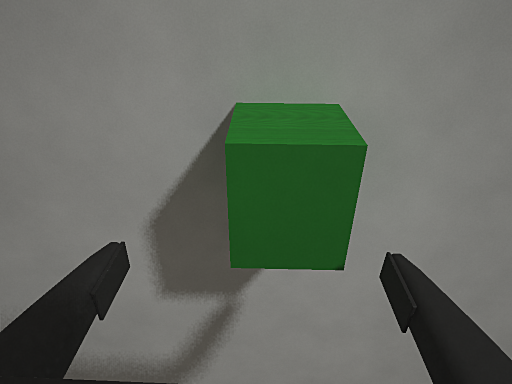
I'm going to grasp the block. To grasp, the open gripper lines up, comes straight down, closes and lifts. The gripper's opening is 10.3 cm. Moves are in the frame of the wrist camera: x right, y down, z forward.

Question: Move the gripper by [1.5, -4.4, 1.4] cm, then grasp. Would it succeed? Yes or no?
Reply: Yes
